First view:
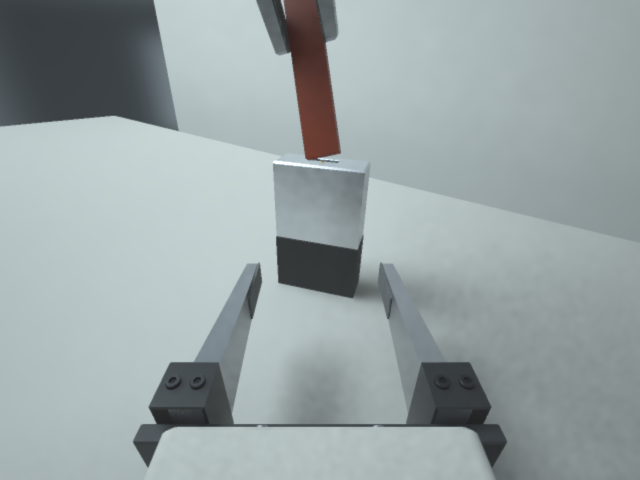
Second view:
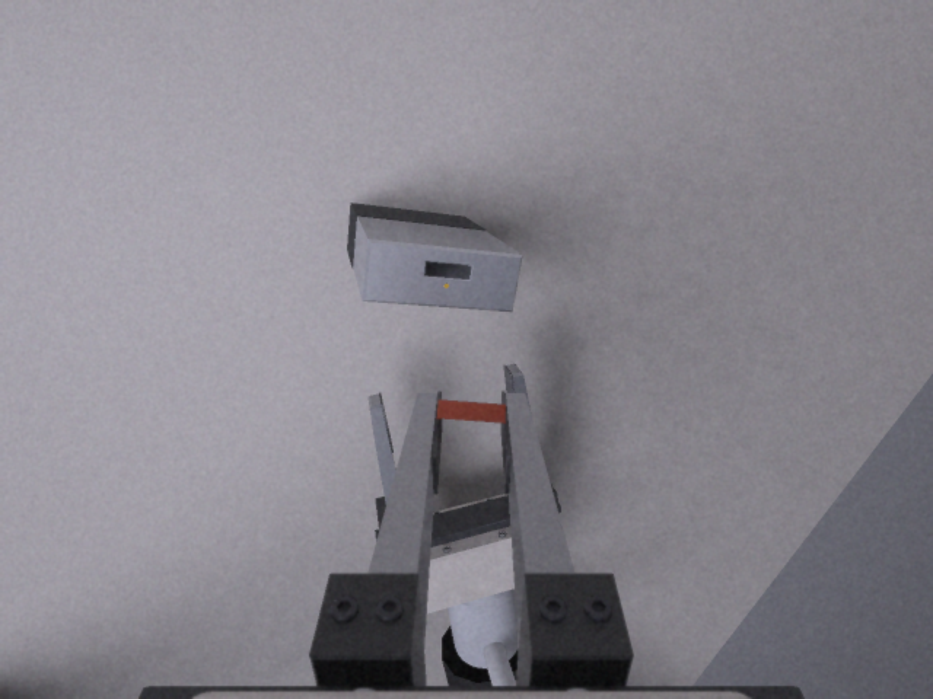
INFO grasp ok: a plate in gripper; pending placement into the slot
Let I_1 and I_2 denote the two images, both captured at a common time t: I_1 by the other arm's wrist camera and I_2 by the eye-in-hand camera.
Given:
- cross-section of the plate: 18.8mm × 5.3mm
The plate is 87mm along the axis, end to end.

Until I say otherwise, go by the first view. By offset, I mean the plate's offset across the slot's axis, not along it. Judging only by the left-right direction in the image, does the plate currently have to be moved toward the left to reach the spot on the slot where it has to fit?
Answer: No
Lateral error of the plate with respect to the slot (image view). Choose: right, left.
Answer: Left
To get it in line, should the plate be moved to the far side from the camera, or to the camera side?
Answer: To the far side from the camera, 57 mm.
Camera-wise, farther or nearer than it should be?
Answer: Nearer
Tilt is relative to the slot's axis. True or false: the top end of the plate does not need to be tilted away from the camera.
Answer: True
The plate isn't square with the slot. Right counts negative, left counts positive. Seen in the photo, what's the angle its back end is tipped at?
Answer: 9.7°
